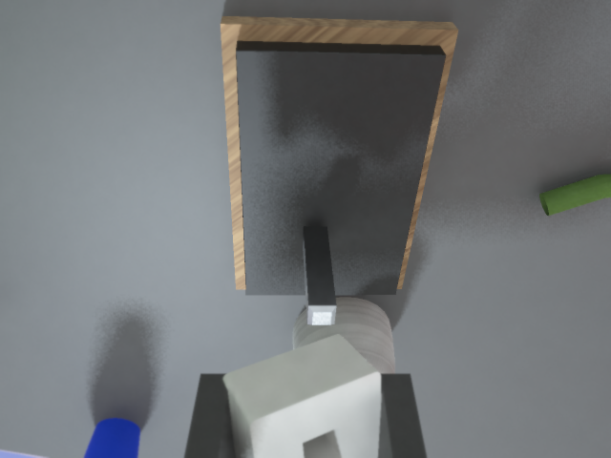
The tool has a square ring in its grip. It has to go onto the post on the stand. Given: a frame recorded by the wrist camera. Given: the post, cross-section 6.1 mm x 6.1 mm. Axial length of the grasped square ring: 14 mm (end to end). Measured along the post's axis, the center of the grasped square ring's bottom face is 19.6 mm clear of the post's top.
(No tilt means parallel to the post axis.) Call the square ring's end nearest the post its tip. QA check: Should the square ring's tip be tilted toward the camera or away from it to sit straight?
The tip should be tilted 17° toward the camera.

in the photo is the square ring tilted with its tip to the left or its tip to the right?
left

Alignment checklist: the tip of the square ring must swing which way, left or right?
right

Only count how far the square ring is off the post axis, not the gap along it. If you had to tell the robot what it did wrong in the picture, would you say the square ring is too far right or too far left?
I'd say it's too far left.

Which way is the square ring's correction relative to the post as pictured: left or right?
Right

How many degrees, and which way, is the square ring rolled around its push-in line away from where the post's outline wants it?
2° counterclockwise.

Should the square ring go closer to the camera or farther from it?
Closer

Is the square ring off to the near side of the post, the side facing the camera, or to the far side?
far

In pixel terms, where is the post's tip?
(321, 318)

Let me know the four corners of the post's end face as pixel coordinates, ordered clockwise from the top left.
(313, 312), (331, 312), (330, 324), (312, 324)

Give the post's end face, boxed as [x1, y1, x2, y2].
[312, 312, 331, 324]

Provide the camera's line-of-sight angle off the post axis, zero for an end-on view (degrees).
49°

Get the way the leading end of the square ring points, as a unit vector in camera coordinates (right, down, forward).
[-0.44, -0.32, 0.84]

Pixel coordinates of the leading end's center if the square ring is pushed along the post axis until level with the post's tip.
(287, 324)

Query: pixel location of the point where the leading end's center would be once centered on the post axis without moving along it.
(328, 397)
